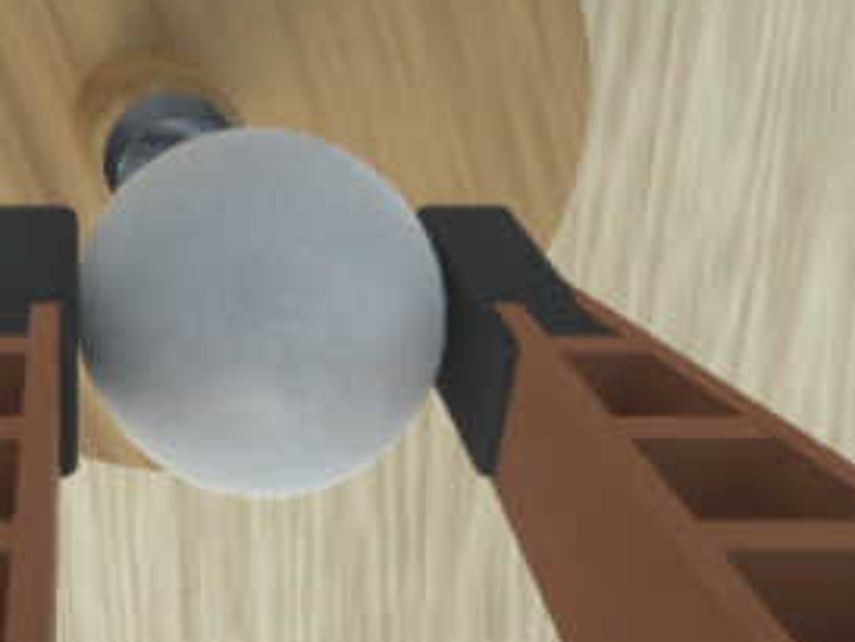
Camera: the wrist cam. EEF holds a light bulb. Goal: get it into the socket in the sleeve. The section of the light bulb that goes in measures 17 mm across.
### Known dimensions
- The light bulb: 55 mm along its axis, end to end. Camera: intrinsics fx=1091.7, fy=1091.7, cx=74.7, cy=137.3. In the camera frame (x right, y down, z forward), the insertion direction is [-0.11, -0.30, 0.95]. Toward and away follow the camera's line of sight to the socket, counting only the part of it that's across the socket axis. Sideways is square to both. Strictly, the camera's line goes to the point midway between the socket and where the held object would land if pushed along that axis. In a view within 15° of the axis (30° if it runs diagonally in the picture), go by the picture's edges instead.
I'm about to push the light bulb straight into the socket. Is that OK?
Yes. It's lined up and straight, so guide it straight in.

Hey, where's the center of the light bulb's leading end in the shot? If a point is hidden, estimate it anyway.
[178, 177]

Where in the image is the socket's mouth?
[170, 158]

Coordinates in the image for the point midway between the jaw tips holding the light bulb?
[241, 263]

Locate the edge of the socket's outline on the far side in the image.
[202, 211]

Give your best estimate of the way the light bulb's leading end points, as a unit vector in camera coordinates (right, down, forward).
[-0.11, -0.30, 0.95]

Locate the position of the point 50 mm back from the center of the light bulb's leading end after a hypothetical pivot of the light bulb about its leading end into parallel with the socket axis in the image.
[296, 373]

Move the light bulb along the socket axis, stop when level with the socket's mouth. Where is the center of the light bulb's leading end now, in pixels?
[168, 160]
